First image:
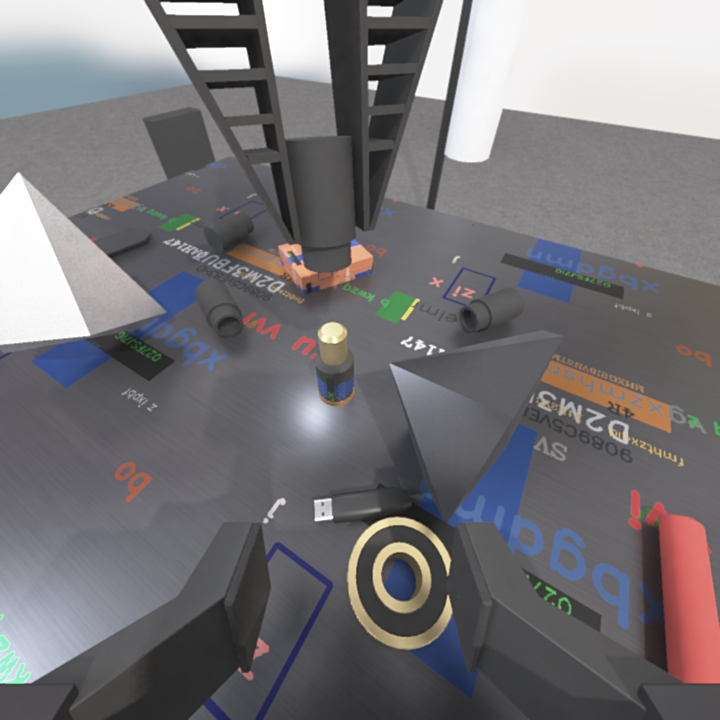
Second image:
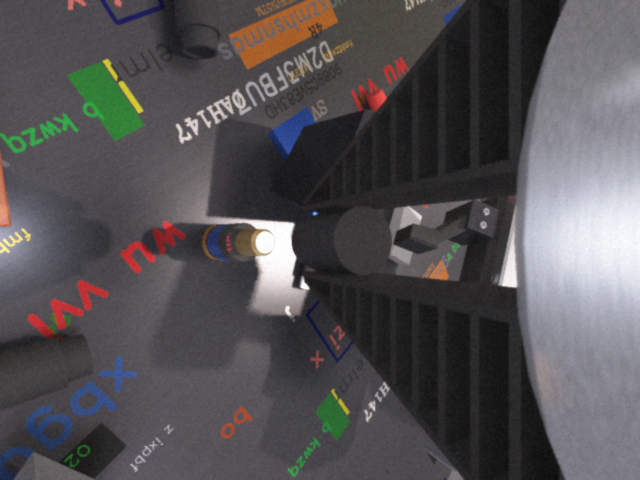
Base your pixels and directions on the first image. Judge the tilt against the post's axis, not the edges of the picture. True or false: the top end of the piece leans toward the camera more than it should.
False

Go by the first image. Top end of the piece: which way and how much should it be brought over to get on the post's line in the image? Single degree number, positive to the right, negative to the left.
2°

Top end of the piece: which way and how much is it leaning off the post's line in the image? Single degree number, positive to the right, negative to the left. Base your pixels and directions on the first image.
-2°

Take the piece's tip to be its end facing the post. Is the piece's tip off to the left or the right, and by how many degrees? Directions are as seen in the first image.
The right, 2°
